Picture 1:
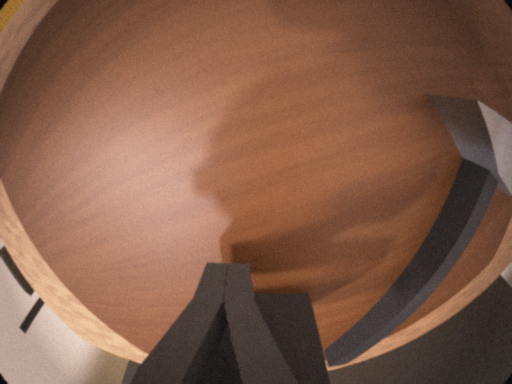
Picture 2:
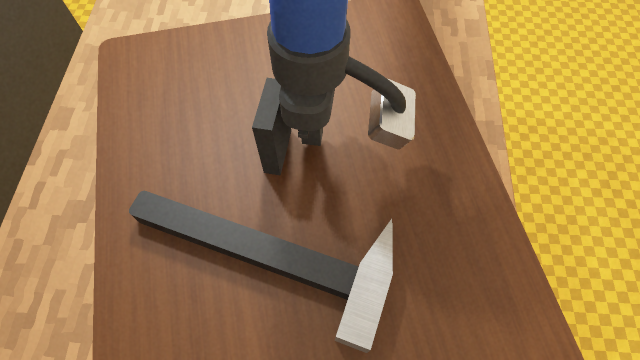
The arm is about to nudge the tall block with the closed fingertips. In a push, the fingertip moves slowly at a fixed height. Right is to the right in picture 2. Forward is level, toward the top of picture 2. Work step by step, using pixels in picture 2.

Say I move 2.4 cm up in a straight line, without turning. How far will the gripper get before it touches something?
Path of the gripper's tip: (312, 137) to (312, 125)
Height above the table: 1.1 cm to 3.5 cm
Nothing is in the way.
Answer: All the way
